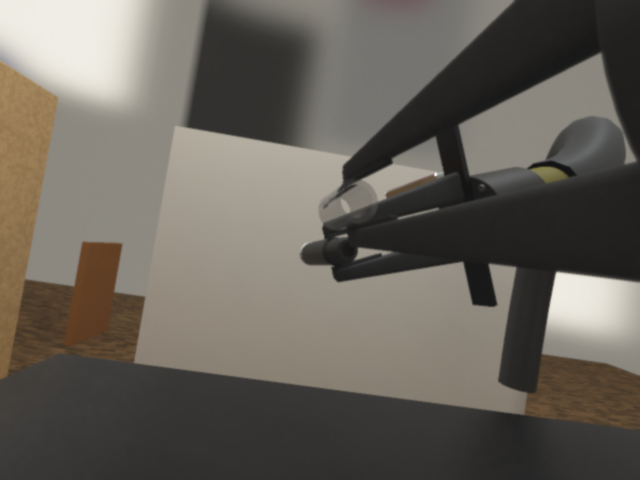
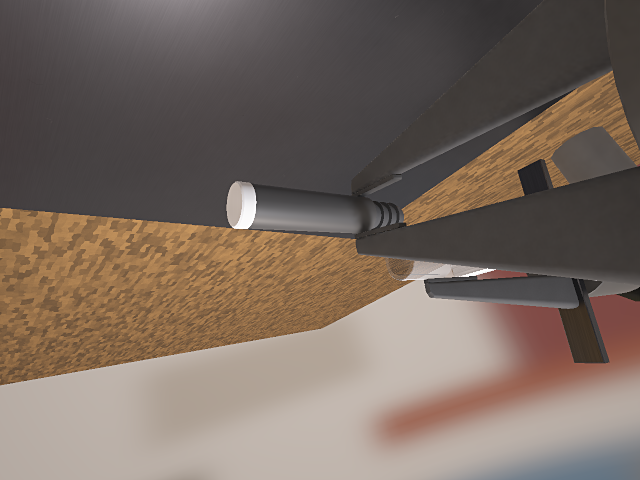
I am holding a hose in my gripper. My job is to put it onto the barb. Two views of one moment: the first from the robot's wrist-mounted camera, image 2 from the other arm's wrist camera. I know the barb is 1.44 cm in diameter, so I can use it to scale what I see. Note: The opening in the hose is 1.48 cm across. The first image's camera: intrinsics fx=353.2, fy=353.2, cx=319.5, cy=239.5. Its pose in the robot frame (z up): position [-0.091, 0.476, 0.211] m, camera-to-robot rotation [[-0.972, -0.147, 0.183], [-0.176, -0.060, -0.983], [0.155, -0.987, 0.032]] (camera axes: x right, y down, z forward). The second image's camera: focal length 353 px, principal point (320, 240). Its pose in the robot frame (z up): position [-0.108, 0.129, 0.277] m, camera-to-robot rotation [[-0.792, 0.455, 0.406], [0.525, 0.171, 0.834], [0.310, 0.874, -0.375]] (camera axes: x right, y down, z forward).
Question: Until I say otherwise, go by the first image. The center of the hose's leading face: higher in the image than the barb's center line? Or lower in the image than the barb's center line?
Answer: Higher
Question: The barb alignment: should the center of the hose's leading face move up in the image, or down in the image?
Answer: Down
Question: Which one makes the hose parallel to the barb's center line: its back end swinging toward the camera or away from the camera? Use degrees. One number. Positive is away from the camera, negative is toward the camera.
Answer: -1
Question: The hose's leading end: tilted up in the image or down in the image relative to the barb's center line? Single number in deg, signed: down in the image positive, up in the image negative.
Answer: 1
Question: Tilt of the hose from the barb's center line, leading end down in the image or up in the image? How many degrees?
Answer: Down, 1°
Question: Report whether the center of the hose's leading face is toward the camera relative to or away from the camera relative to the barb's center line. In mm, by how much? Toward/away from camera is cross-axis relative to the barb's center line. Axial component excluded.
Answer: Toward, 1.6 mm
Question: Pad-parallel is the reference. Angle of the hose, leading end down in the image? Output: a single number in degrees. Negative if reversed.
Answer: 0
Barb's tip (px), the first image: (348, 250)
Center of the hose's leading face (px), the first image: (336, 211)
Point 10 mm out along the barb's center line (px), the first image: (355, 249)
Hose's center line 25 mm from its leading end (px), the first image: (354, 202)
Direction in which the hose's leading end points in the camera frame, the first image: [-0.27, 0.08, 0.96]
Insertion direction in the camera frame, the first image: [-0.26, 0.06, 0.96]
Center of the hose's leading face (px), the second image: (399, 260)
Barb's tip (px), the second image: (395, 218)
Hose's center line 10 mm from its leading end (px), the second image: (413, 260)
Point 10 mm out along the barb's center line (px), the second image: (409, 219)
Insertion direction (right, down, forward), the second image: [-0.83, -0.02, -0.55]
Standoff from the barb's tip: 2.8 mm
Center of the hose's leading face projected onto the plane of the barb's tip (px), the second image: (395, 260)
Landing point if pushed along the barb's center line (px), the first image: (334, 212)
